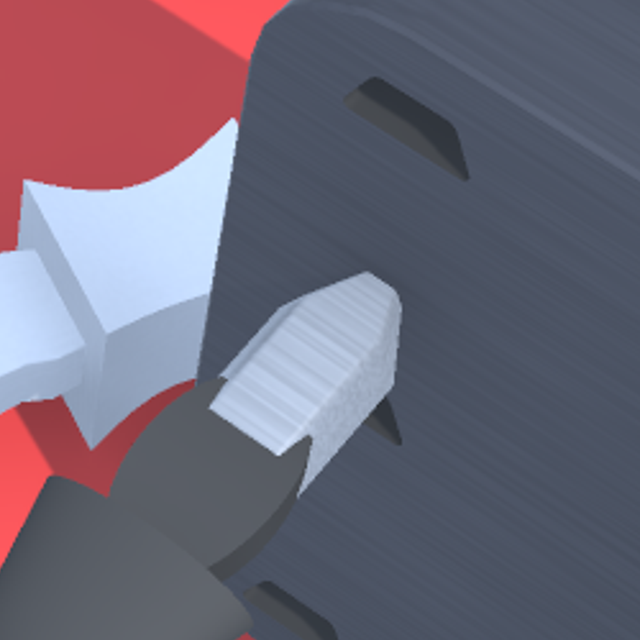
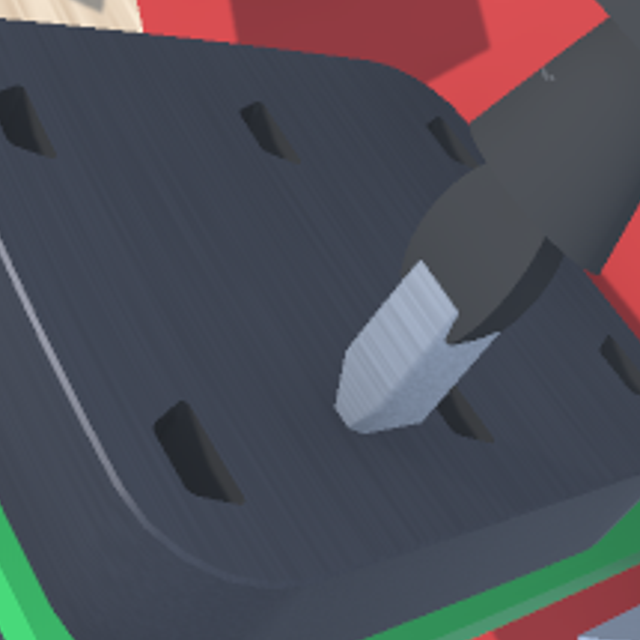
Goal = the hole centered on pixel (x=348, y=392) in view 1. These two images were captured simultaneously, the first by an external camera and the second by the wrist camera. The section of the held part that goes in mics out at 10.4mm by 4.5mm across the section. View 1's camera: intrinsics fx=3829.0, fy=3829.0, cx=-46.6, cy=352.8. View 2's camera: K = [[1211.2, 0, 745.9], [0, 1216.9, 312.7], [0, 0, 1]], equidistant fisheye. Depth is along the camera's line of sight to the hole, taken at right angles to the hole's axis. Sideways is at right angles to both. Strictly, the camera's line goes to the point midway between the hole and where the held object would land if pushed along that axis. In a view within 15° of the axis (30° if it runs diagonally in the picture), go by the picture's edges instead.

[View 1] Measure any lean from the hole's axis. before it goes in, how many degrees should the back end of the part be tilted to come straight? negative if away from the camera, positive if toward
+5°
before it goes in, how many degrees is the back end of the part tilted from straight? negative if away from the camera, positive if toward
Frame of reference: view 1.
-5°
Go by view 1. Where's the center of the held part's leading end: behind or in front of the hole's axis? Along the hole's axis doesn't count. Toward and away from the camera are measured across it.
in front
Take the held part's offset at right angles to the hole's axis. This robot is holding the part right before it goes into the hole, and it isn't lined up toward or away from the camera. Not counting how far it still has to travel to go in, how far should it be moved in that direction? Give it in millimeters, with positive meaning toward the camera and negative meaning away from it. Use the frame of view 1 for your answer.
-13.9 mm
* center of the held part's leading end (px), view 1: (379, 286)
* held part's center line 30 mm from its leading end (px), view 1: (132, 570)
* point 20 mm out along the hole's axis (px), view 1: (191, 558)
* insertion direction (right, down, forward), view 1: [0.63, -0.61, 0.48]
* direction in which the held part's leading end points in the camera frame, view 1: [0.62, -0.67, 0.40]
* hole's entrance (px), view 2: (451, 404)
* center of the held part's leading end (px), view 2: (347, 416)
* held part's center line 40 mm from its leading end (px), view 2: (625, 89)
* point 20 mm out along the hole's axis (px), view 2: (564, 267)
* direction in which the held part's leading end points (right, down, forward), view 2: [-0.67, 0.68, 0.28]
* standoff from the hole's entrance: 0.2 mm
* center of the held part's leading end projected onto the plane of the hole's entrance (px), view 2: (346, 418)
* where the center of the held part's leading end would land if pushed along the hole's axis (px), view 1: (381, 285)
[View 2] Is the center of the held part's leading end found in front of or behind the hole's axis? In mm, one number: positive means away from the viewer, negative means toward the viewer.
-12.5
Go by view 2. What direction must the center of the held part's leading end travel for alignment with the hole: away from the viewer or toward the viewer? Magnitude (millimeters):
away, 12.5 mm
